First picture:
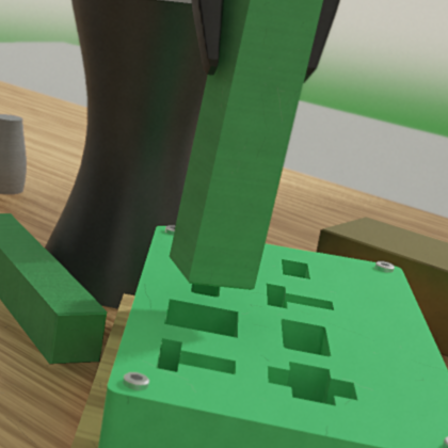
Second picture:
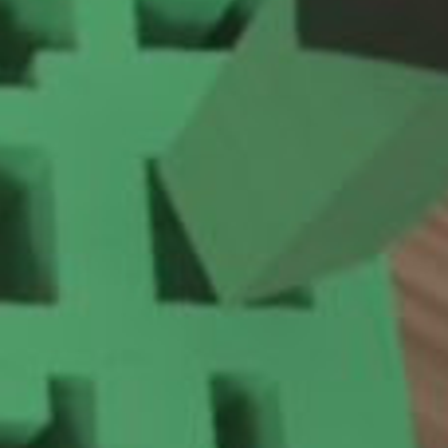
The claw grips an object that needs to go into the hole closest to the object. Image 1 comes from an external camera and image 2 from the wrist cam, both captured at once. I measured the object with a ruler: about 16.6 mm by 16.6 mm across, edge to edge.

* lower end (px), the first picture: [210, 274]
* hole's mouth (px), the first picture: [202, 317]
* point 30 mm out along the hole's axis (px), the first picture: [222, 201]
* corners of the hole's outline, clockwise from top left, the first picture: [169, 298], [238, 311], [237, 338], [164, 323]
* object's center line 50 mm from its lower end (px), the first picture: [254, 75]
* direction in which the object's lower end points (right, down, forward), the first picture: [-0.16, 0.96, 0.25]
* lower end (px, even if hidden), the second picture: [260, 216]
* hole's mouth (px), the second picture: [228, 230]
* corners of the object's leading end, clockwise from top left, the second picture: [162, 174], [294, 130], [361, 259], [225, 304]
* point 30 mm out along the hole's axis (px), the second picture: [329, 125]
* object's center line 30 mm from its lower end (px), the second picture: [358, 102]
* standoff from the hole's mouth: 10.6 mm
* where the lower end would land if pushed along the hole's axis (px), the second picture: [228, 248]
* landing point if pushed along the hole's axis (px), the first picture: [203, 314]

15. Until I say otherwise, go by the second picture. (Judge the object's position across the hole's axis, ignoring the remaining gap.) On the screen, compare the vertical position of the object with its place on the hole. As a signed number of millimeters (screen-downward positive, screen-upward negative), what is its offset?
+2.1 mm

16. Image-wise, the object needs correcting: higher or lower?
Higher

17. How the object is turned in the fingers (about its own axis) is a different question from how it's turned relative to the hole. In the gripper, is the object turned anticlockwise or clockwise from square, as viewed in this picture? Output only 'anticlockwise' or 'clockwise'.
anticlockwise

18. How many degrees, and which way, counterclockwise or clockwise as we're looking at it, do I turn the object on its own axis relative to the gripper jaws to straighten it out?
14 degrees clockwise

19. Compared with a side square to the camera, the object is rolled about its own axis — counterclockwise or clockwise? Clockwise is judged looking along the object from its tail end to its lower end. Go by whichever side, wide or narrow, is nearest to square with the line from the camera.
clockwise

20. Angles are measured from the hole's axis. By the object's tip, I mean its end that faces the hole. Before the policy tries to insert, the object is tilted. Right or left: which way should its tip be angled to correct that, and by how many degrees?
Left, 3 degrees

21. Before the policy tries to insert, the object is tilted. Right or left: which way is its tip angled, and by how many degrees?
Right, 3 degrees

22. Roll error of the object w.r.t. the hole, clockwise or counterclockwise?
counterclockwise

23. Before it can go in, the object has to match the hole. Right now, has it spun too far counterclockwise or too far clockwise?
counterclockwise

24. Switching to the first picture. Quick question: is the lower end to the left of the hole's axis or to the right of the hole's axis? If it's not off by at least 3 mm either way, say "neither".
neither

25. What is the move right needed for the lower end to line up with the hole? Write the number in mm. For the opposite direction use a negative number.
-0.1
